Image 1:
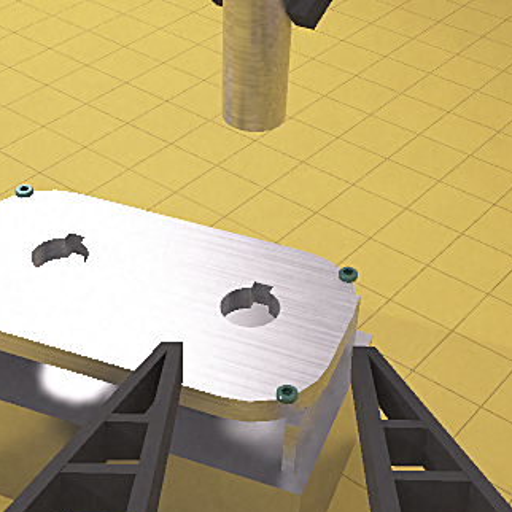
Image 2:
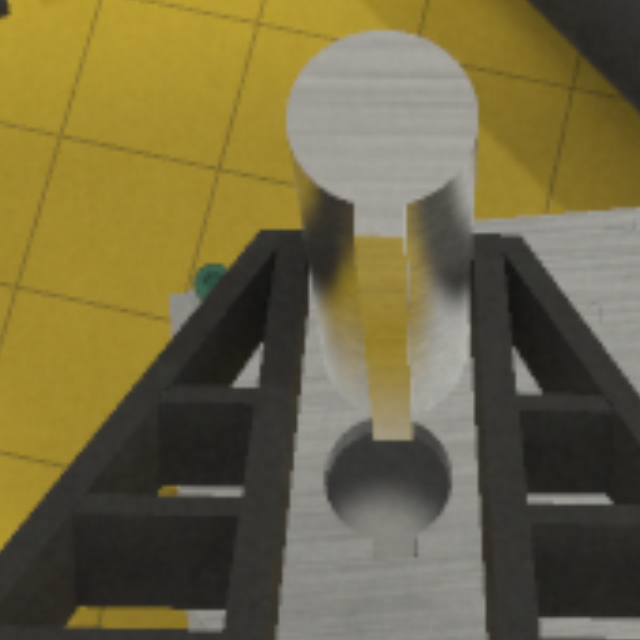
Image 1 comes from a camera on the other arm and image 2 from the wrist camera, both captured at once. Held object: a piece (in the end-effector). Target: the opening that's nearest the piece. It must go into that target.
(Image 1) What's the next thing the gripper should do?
Twist the piece 6° counterclockwise, as seen from its tail end. Then slide it straight in.
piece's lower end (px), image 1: (253, 114)
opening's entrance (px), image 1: (250, 307)
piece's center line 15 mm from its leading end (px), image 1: (256, 45)
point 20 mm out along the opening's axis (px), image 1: (251, 239)
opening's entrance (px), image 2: (388, 477)
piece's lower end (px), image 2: (394, 347)
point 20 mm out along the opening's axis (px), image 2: (389, 434)
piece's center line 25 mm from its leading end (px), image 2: (389, 250)
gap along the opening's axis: 51.4 mm
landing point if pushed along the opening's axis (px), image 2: (390, 476)
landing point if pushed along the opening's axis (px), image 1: (248, 307)
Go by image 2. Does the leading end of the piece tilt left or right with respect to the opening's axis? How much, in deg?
1° right
